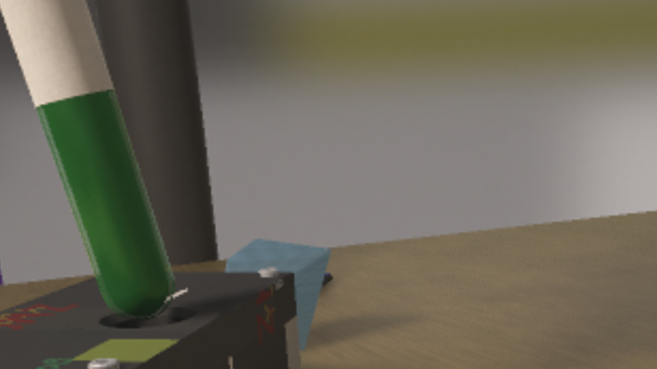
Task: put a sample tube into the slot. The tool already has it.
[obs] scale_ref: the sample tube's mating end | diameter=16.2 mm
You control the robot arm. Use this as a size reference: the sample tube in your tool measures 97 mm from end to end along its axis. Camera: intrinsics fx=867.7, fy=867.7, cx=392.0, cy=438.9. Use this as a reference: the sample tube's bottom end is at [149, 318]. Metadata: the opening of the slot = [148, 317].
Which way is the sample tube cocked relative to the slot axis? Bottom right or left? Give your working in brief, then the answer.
Bottom at [149, 318]
50 mm back along its center line: [71, 87]
If it were straight, that would be at [116, 81]
The difference has a component of 45.5 px left
At about 5.05 px/mm, that's 45.5 / 5.05 = 9.0 mm
Its top leans asin(9.0 / 50) = 10° that way, so its bottom points right
Answer: Right

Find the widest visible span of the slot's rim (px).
81 px

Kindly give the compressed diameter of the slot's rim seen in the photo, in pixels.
16 px

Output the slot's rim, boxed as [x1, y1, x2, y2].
[107, 308, 187, 326]

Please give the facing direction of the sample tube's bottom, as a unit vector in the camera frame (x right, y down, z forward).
[0.22, 0.90, 0.37]

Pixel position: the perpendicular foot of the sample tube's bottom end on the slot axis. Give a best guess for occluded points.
[147, 315]

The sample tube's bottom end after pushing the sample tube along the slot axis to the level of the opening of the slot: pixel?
[149, 319]
